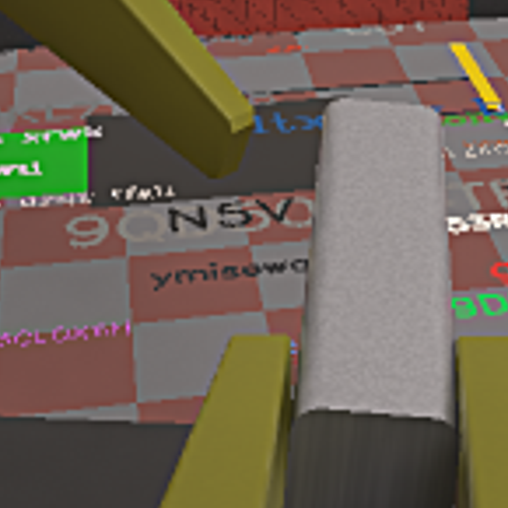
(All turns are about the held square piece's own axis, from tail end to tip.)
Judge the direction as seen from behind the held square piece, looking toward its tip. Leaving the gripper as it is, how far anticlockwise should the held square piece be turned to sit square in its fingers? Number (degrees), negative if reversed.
+5

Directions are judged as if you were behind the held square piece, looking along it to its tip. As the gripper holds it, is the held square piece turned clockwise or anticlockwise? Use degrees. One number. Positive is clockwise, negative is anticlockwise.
+5

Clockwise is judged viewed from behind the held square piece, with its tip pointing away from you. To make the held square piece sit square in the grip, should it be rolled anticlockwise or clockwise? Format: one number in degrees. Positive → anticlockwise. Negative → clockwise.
+5
